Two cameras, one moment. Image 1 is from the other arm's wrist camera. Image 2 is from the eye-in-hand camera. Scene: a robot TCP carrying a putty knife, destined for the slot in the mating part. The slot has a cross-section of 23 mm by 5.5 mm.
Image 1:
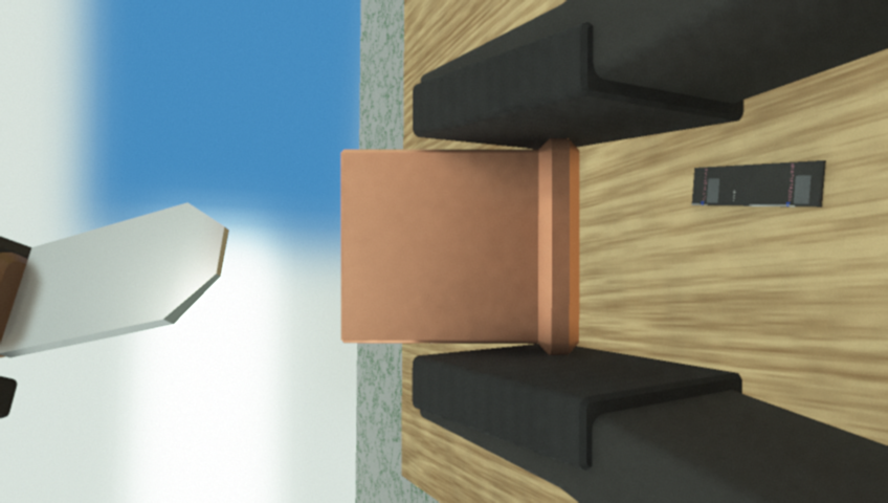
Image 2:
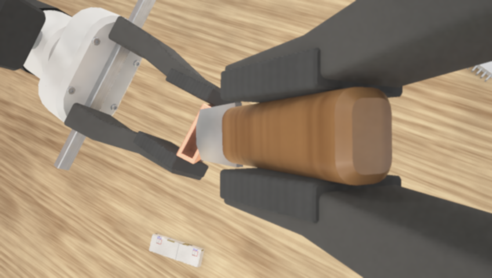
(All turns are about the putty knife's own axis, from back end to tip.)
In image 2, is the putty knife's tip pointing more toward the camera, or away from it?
Away
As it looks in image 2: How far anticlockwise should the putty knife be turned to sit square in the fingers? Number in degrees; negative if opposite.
-2
